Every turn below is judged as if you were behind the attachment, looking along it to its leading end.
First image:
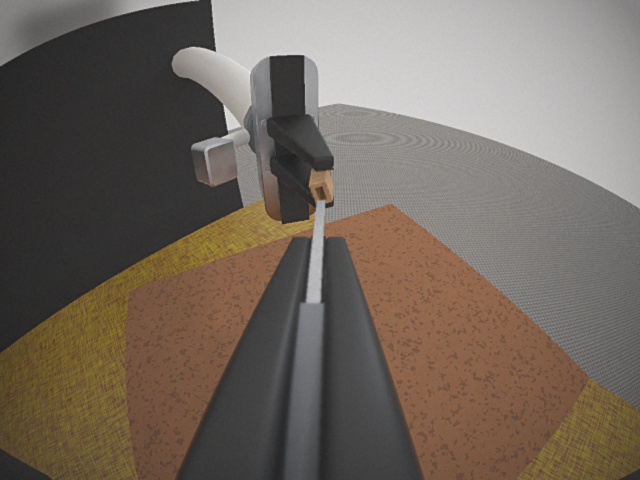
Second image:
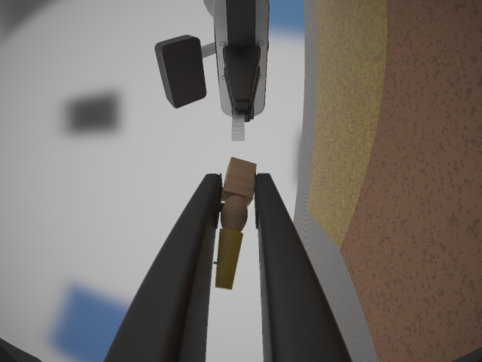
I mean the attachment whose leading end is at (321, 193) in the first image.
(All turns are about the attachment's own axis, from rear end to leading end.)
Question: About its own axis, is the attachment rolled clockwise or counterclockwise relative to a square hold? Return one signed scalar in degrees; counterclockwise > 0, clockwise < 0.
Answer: -18

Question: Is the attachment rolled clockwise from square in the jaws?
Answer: yes
